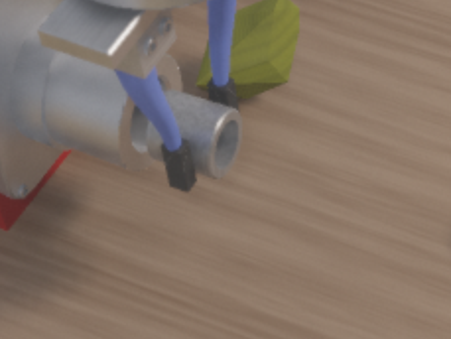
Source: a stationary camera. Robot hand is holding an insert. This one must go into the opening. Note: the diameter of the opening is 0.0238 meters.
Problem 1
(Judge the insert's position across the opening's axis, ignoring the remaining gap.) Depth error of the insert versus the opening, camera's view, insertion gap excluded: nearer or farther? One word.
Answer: nearer
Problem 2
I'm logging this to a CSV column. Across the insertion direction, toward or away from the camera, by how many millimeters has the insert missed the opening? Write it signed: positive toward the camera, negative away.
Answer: 14.1
